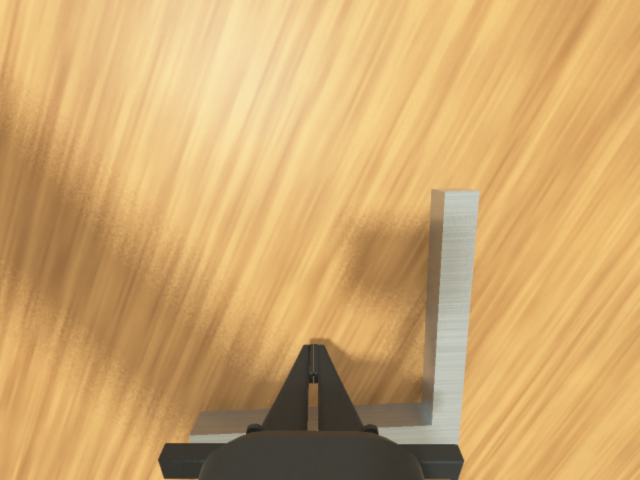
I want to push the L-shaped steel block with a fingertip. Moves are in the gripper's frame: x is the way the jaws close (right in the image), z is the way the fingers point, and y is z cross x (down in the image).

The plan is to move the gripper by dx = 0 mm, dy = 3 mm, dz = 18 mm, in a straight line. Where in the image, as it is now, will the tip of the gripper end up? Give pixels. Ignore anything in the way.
(314, 328)

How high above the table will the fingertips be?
-8 mm

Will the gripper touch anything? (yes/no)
yes
